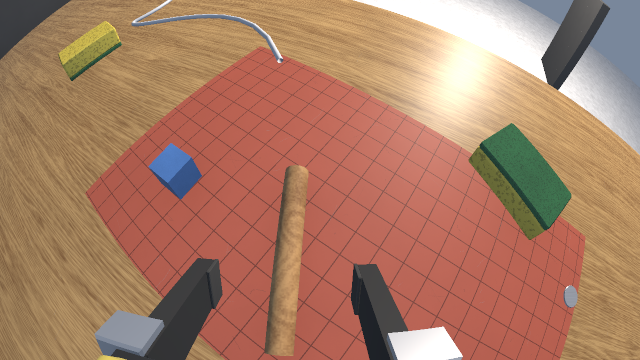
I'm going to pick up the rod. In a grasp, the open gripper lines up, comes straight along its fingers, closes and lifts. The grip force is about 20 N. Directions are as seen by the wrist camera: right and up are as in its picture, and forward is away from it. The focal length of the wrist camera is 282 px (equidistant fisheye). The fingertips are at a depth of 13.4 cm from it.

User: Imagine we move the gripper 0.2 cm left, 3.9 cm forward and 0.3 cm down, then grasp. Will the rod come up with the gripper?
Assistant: Yes

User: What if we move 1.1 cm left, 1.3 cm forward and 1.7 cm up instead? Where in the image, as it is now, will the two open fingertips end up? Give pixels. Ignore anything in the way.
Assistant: (209, 238) and (330, 243)

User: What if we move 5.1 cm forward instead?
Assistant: (245, 252) and (343, 255)
